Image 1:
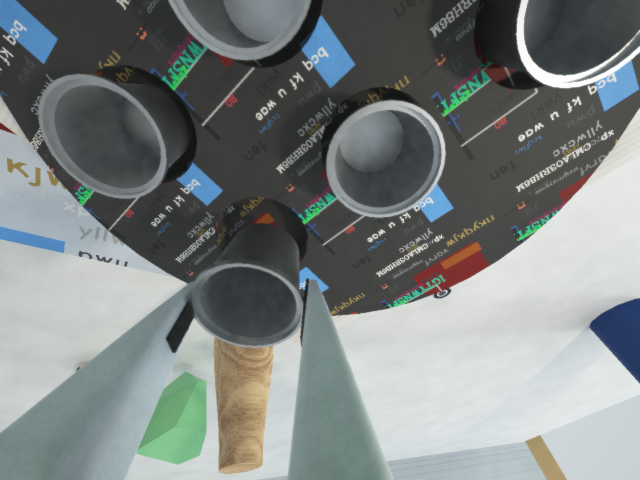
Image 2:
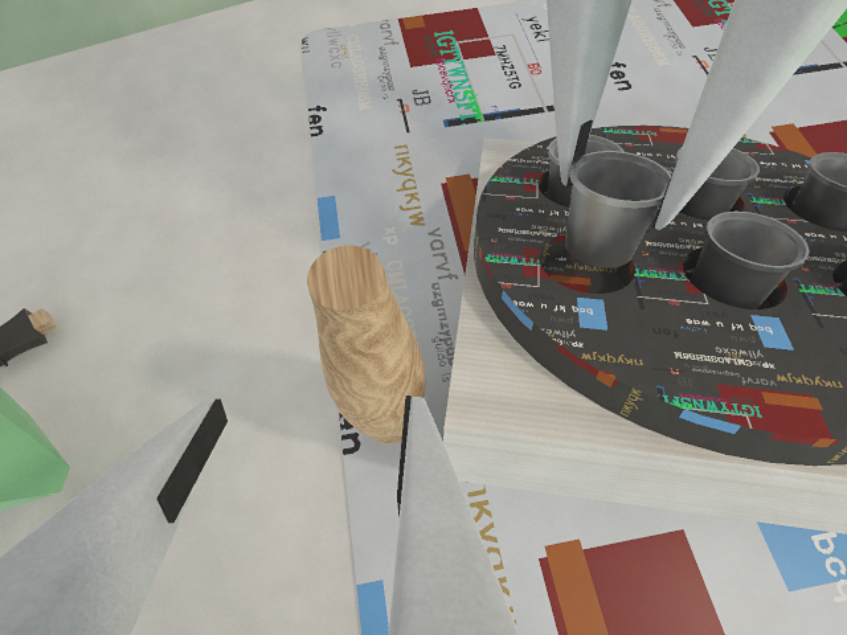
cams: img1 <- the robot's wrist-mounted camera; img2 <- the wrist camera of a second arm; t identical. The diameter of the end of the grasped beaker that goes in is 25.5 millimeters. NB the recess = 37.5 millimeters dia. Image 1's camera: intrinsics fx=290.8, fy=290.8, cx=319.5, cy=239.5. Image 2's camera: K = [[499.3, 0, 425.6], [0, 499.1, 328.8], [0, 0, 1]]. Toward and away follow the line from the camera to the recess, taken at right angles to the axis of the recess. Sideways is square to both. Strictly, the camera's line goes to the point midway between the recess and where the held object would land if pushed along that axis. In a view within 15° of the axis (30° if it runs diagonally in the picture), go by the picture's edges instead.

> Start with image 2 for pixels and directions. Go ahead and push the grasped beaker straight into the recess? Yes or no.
Yes. It's lined up and straight, so slide it straight in.

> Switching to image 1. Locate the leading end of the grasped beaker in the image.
(265, 252)

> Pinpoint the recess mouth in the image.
(262, 239)

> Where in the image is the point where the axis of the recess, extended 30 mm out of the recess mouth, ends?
(244, 288)

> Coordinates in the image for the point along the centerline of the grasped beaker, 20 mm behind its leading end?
(254, 287)

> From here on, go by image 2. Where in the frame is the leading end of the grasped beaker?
(598, 246)

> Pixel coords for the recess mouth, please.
(586, 261)

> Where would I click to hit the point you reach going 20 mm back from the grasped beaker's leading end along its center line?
(613, 200)

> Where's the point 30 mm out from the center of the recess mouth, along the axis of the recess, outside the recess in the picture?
(607, 195)

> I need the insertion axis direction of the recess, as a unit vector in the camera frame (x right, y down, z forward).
[-0.01, 0.68, 0.73]

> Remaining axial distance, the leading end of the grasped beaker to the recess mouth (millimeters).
9.3 mm

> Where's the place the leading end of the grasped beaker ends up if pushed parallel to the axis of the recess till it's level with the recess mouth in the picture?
(592, 265)

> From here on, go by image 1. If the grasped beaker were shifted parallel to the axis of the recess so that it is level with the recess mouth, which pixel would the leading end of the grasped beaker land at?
(269, 239)
